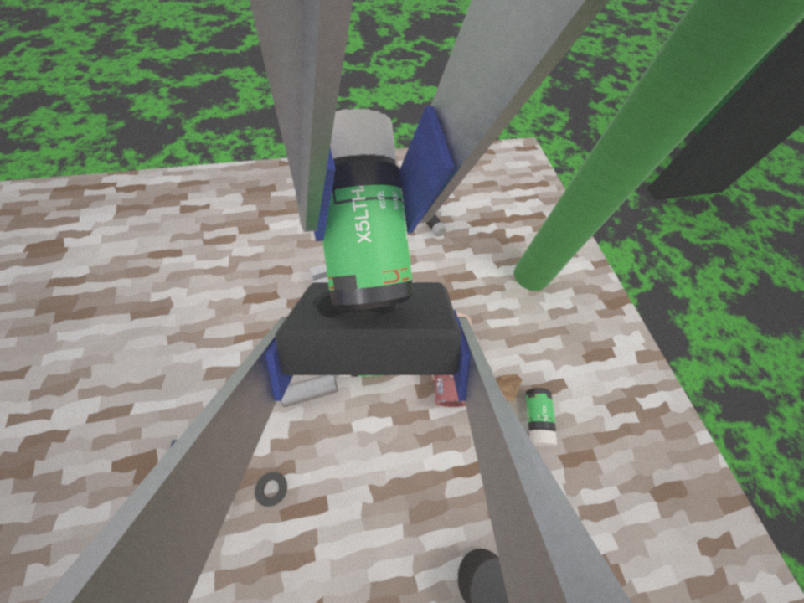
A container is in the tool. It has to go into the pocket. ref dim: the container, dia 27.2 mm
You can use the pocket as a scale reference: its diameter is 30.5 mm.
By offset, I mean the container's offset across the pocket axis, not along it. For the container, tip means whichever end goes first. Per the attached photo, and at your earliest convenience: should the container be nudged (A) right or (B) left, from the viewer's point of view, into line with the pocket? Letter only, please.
B
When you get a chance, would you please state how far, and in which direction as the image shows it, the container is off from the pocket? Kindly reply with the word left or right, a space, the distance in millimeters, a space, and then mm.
right 5.8 mm
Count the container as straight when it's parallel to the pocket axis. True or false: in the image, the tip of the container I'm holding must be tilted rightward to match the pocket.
False
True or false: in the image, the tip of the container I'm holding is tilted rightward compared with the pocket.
True
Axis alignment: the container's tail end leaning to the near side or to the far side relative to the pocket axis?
far side
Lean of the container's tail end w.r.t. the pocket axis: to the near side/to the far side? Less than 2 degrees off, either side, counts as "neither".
far side
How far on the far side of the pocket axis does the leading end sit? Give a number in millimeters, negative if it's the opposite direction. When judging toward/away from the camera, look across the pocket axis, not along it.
-16.4
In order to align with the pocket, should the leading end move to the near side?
no
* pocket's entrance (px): (357, 300)
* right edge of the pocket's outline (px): (396, 298)
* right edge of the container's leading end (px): (408, 299)
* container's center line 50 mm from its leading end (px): (353, 146)
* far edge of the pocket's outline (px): (357, 286)
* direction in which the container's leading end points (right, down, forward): [0.12, 0.99, 0.12]
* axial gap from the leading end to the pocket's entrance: 5.8 mm
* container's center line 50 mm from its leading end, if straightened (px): (367, 136)
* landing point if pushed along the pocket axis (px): (374, 319)
